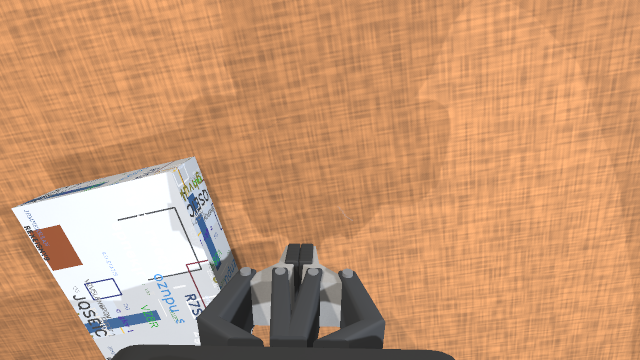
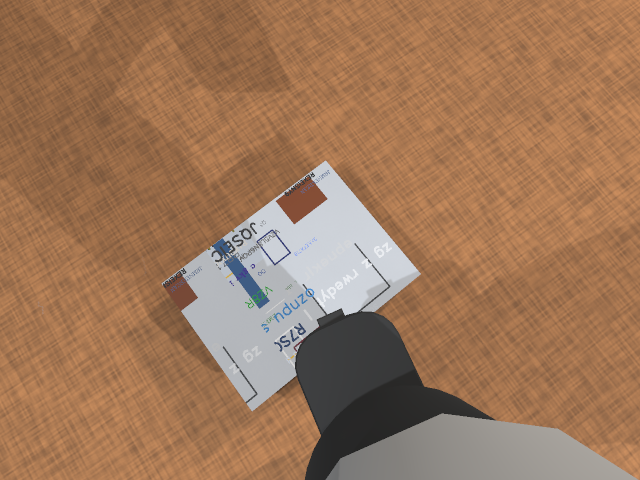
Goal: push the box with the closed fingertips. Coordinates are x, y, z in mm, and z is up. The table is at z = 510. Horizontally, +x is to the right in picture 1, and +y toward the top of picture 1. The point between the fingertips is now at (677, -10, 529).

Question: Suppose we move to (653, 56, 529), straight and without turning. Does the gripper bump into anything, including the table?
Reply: No
